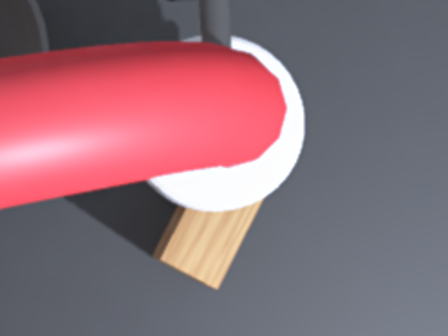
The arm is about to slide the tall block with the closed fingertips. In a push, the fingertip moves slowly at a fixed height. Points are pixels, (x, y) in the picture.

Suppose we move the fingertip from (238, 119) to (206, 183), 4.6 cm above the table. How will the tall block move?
It slides, and turns counterclockwise by about 20° (seen from above).

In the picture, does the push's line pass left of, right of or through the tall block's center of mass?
Left of it

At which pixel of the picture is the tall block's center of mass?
(205, 227)

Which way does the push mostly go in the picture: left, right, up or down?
down
